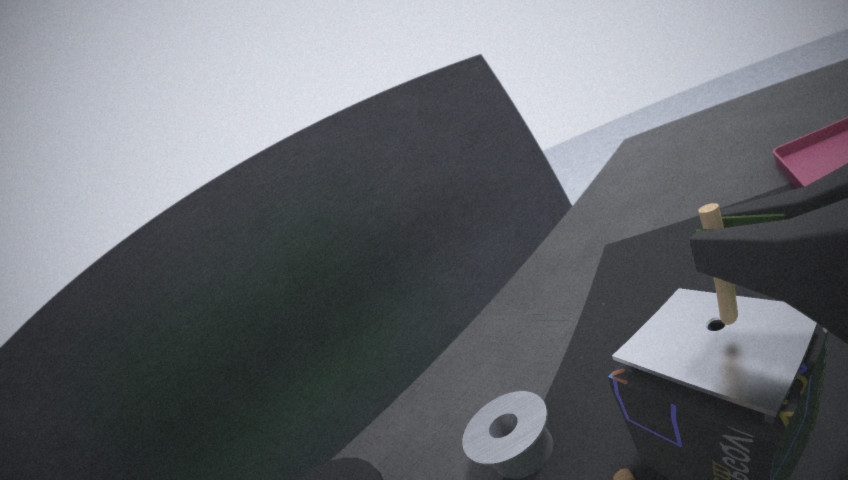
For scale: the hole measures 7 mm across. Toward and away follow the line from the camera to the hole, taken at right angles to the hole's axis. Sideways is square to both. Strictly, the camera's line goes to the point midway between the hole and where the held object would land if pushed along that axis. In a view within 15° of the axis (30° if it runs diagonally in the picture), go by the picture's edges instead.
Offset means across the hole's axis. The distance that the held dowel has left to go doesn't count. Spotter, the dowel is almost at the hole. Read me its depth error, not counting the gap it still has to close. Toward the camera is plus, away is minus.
+7.8 mm

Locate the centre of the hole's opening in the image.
[716, 323]

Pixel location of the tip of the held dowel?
[729, 322]

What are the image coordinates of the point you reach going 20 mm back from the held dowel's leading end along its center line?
[722, 270]

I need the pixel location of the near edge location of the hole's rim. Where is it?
[716, 329]

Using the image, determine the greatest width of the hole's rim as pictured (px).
18

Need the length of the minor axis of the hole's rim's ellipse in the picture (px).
11

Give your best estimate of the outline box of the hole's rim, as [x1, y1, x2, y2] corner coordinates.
[707, 318, 724, 329]

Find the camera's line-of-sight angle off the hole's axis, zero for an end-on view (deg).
54

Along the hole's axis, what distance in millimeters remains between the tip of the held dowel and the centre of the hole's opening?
5.1 mm

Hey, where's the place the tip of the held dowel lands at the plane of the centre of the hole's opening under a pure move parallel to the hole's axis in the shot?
[730, 334]

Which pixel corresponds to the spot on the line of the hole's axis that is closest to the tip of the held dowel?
[714, 312]

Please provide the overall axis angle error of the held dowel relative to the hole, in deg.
1

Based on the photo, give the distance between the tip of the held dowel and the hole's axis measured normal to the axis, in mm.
9.4
